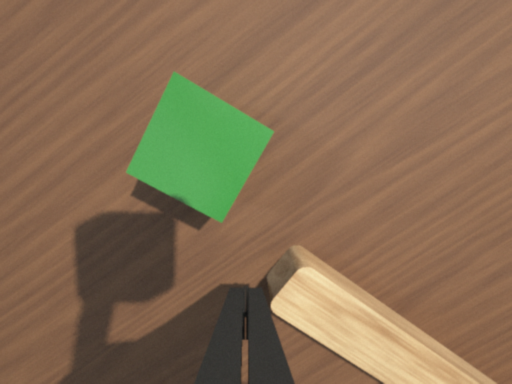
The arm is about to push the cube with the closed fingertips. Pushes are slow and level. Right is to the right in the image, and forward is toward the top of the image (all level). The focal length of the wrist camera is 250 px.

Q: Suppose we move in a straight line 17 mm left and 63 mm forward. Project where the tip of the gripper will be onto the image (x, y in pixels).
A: [203, 168]

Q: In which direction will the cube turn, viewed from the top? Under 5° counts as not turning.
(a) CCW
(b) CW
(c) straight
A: c

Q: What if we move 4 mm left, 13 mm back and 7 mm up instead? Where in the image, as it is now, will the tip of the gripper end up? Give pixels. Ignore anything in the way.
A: [237, 333]
